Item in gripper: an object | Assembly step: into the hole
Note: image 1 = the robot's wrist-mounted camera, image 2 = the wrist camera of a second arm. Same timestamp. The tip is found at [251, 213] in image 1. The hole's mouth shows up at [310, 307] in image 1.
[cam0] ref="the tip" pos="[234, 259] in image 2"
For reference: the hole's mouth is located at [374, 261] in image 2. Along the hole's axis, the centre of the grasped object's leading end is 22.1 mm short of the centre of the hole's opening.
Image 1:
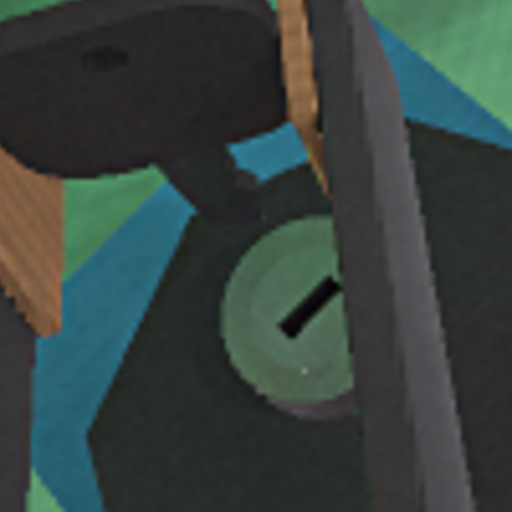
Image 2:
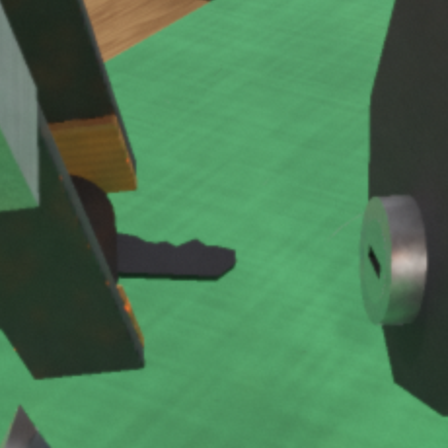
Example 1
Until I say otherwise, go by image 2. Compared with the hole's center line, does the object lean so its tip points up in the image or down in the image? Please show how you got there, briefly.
Tip at [234, 259]
20 mm back along its center line: [107, 253]
If it were straight, that would be at [107, 264]
The difference has a component of 10.6 px up in the image
At about 6.71 px/mm, that's 10.6 / 6.71 = 1.6 mm
Its tail end leans asin(1.6 / 20) = 5° that way, so its tip points down in the image
So: Down
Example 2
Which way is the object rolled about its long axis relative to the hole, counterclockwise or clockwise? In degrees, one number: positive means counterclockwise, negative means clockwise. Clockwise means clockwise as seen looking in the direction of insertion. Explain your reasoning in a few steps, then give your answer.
Across its tip, its midline runs from [234, 252] to [235, 265]
Matched to the hole, that would run from [233, 255] to [235, 262]
So it's rolled about 33° clockwise
So: -33
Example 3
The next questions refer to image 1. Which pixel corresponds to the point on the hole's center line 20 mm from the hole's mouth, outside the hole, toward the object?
[241, 234]
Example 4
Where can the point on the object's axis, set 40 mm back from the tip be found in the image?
[95, 36]
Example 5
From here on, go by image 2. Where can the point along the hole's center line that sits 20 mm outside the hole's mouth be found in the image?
[250, 266]
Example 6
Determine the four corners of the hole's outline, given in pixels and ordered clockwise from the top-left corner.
[370, 243], [381, 266], [379, 280], [368, 256]
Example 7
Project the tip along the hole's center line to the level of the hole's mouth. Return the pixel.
[372, 253]
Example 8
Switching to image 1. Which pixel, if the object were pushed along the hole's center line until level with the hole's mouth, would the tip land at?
[325, 296]
